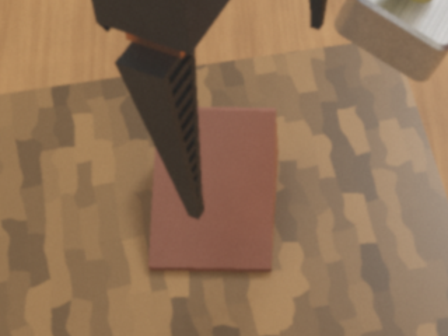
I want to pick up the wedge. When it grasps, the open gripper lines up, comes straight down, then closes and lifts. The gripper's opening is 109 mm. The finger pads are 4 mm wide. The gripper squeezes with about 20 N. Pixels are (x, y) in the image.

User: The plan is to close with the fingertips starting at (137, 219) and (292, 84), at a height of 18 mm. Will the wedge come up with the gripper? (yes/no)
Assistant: no
